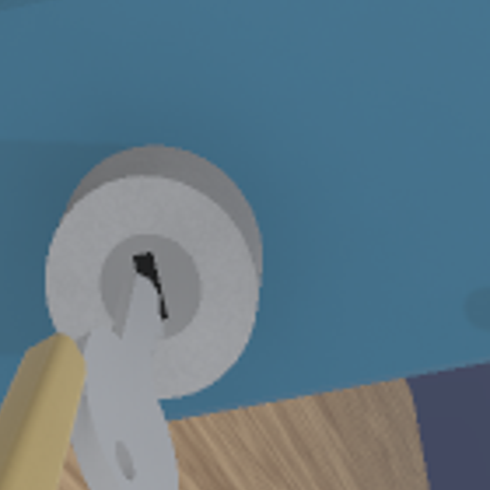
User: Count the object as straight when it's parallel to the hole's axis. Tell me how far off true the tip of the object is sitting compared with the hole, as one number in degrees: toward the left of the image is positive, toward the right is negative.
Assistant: 2°

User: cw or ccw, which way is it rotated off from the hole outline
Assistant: ccw
